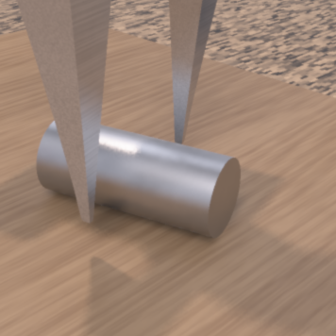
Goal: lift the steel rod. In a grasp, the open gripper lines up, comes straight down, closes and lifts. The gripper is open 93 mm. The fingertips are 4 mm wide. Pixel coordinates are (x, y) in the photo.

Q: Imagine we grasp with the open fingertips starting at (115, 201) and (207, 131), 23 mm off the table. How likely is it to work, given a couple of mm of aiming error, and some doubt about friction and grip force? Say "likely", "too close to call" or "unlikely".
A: too close to call
